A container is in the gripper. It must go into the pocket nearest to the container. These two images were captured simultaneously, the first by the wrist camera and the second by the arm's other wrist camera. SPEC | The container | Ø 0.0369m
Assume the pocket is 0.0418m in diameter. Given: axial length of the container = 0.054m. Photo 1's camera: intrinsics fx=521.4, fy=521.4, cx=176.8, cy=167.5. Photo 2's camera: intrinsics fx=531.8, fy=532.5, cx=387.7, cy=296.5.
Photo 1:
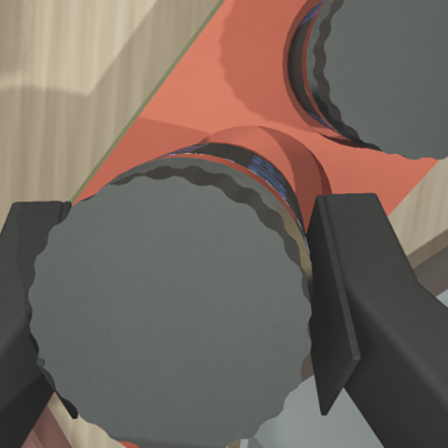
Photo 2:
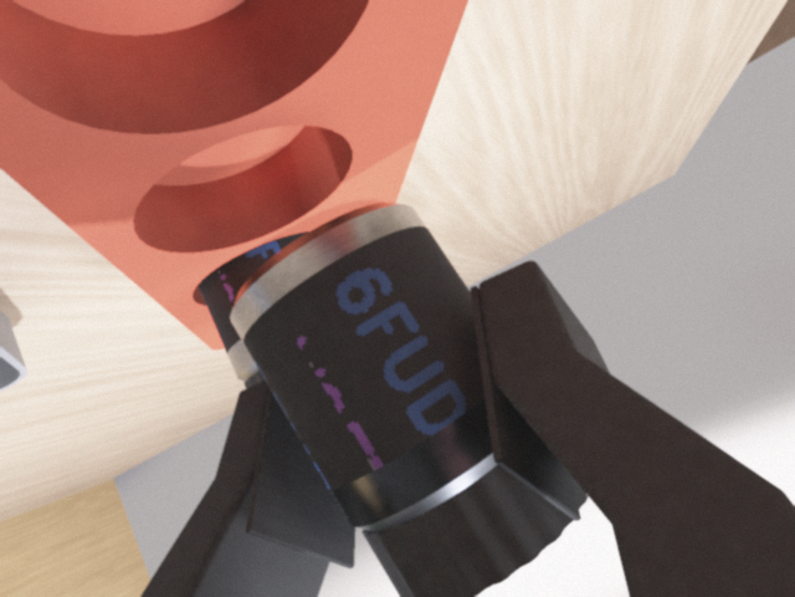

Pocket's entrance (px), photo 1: [248, 207]
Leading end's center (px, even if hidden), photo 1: [216, 224]
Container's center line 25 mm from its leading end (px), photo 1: [199, 254]
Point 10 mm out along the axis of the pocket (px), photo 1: [249, 218]
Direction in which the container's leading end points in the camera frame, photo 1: [0.20, -0.11, 0.97]
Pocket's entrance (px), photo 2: [250, 197]
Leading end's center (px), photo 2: [321, 259]
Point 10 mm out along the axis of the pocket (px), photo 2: [272, 244]
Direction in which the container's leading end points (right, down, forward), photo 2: [-0.53, -0.83, 0.14]
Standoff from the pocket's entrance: 17 mm
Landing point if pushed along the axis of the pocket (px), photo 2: [281, 175]
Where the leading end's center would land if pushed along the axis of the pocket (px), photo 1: [218, 204]

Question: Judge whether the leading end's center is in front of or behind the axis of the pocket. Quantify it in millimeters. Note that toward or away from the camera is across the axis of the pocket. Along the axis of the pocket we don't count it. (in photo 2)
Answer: In front, 3 mm

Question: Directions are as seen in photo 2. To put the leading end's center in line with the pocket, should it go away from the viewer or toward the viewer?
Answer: Away

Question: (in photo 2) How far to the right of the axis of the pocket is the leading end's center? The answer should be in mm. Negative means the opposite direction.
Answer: 7

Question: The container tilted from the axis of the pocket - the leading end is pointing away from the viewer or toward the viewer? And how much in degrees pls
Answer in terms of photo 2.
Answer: Toward, 0.6 degrees

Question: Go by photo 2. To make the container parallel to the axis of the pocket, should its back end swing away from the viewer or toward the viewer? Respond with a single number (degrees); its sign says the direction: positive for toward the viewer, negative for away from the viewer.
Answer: 0.6

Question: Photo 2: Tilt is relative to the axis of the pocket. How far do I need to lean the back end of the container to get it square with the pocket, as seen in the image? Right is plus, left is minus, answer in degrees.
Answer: -6.7°

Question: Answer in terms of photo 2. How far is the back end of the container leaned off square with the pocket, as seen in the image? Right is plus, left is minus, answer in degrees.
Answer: 6.7°

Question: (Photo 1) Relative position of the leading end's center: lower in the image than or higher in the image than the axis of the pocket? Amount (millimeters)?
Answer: Higher, 1 mm
